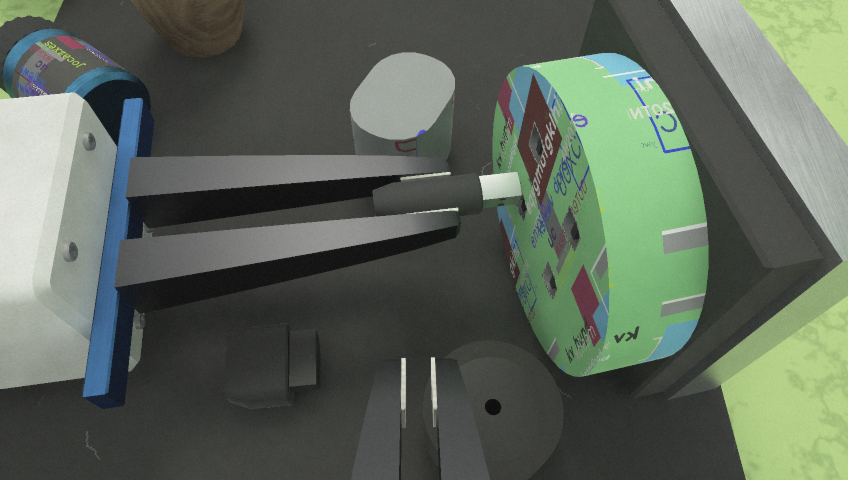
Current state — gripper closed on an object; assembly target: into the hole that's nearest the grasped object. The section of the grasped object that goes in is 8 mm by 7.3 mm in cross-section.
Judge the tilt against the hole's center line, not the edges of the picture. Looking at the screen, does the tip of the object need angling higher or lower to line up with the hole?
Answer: Higher

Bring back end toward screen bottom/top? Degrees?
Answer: Toward screen bottom, 4°

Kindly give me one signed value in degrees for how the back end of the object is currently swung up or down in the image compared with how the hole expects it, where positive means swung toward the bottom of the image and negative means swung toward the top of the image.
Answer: -4°

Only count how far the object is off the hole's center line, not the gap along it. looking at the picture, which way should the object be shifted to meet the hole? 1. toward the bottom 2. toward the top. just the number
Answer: 1

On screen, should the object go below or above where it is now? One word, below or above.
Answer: below

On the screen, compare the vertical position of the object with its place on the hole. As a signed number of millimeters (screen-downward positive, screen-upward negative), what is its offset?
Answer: -4.5 mm

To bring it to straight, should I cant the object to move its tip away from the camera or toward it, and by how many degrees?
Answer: Tip away from the camera, 2°

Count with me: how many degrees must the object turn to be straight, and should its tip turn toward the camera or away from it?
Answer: 2 degrees, away from the camera.
